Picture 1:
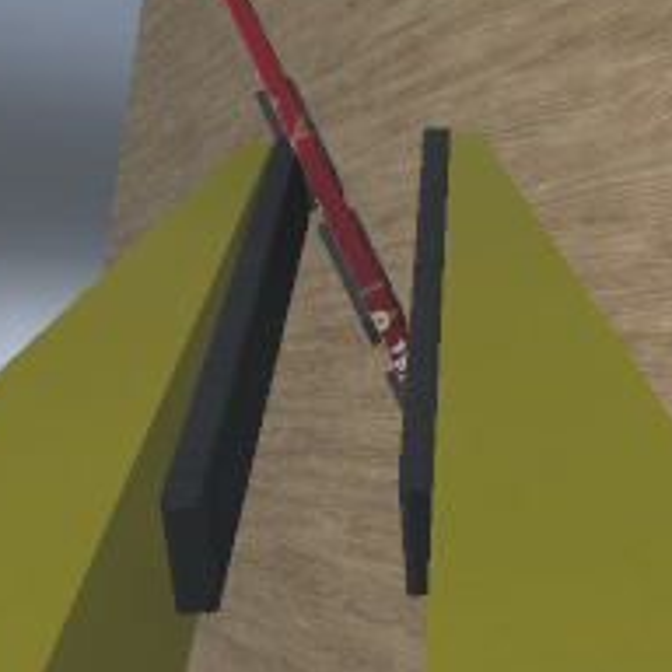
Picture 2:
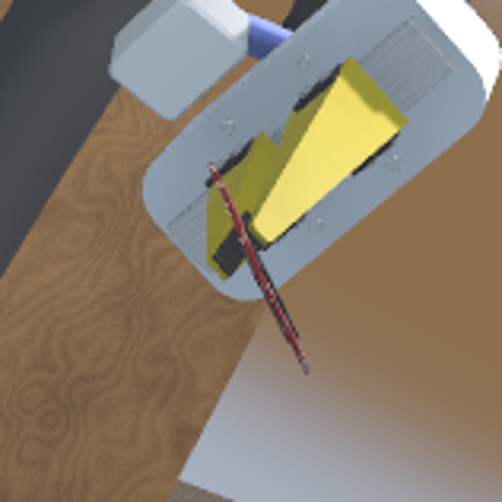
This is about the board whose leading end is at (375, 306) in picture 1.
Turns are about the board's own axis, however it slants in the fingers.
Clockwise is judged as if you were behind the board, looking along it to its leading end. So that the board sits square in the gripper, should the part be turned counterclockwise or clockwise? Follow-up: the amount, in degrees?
clockwise, 25 degrees
